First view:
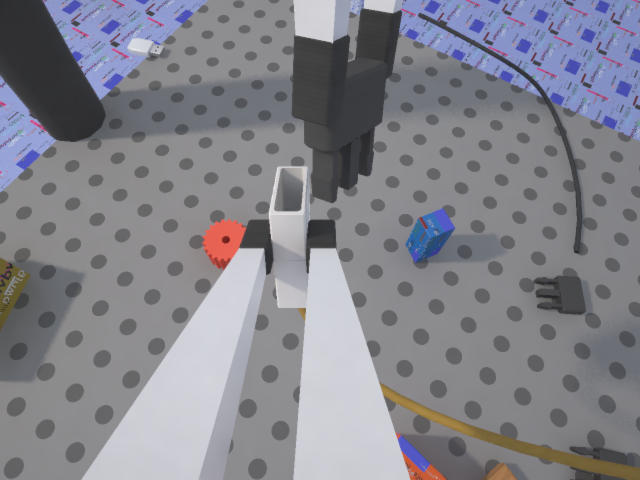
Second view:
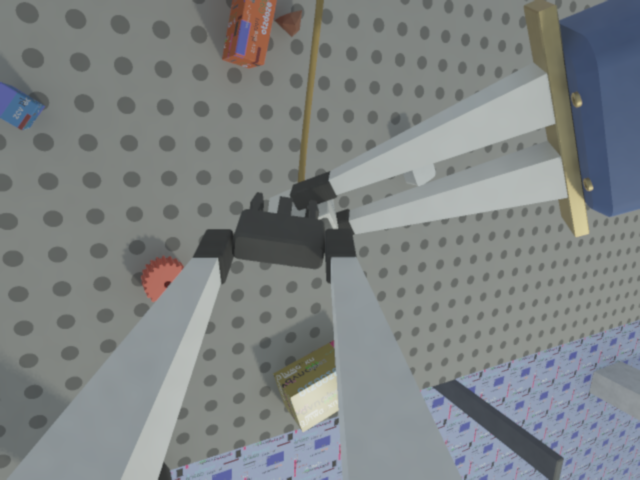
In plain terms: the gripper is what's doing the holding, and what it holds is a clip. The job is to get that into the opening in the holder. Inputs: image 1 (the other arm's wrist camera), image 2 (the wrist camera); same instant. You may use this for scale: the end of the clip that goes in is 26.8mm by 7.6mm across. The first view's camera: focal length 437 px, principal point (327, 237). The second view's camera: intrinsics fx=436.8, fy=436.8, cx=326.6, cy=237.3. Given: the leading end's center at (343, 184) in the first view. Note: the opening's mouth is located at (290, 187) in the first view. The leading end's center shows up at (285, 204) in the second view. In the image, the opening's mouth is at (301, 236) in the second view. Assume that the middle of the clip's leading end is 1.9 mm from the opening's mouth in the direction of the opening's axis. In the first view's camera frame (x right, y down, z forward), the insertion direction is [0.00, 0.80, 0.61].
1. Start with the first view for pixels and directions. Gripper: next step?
Tilt the clip's back end 2° toward the viewer, pivoting on its leading end. Twist it 34° anticlockwise, as seen from its back end. Move the clip 17.2 mm to the left and 1.6 mm away from the viewer. Then guide it straight in.
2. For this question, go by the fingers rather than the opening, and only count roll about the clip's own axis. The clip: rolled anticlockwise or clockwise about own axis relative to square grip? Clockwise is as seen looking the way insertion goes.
Clockwise
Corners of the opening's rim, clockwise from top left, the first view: (281, 167), (304, 167), (301, 211), (273, 211)
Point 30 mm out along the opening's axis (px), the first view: (284, 97)
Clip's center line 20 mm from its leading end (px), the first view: (345, 124)
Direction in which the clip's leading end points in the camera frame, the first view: [-0.02, 0.82, 0.57]
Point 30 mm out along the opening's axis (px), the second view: (302, 277)
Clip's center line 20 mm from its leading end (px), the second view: (281, 229)
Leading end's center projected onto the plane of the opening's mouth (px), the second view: (285, 202)
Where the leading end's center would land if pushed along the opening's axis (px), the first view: (342, 189)
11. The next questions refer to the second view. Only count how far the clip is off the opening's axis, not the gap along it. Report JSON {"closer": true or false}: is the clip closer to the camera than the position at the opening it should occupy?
{"closer": true}
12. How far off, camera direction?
15.8 mm too close to the camera.
